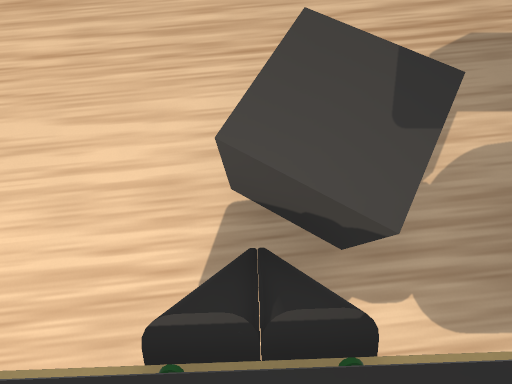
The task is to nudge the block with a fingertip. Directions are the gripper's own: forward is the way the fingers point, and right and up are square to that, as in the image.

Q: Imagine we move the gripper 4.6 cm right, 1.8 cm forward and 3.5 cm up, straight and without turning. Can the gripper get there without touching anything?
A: No.
